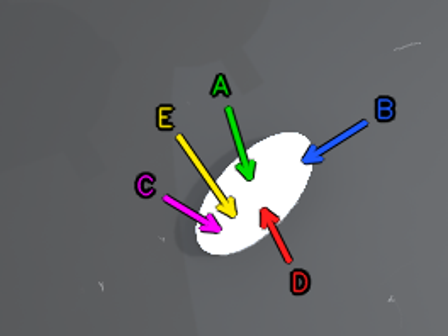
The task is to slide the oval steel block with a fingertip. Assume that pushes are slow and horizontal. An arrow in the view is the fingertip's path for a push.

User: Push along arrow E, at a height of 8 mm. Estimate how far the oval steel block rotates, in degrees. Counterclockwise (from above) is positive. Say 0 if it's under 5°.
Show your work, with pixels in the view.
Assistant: The push goes from (179, 136) to (232, 214).
In the view, it goes mostly down.
The center of mass is at (255, 194).
The push's line passes left of the center of mass.
Pushing down, left of the center of mass, turns it counterclockwise.
Answer: 36
